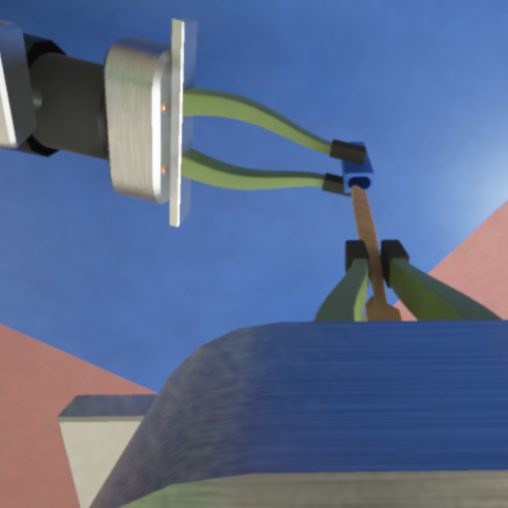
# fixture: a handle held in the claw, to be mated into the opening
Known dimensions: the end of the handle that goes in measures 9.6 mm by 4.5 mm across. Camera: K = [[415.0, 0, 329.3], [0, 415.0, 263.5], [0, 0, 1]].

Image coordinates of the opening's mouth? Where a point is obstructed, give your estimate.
(359, 183)
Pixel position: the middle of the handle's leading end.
(358, 189)
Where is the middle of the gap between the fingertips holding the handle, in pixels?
(372, 255)
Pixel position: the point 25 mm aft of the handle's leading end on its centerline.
(361, 207)
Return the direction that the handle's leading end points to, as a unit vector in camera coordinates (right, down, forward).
[-0.02, -0.52, 0.86]
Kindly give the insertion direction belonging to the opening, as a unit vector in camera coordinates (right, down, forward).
[-0.02, -0.52, 0.86]
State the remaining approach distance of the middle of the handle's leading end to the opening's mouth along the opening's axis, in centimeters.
0.0 cm
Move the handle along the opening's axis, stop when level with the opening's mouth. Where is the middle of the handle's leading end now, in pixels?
(358, 189)
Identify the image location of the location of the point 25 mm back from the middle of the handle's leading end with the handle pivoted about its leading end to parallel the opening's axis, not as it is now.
(361, 207)
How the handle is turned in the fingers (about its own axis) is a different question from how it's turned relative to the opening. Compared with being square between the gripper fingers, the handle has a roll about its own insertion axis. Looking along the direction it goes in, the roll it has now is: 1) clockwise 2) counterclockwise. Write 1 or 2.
1
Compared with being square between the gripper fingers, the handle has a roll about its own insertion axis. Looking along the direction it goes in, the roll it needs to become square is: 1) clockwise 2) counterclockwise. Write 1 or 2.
2
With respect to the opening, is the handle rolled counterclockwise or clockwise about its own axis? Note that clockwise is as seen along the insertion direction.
clockwise
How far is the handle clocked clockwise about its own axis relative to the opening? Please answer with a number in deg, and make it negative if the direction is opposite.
33
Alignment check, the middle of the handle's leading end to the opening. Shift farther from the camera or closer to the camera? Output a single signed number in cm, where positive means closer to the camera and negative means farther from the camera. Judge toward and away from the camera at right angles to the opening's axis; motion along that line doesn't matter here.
0.3
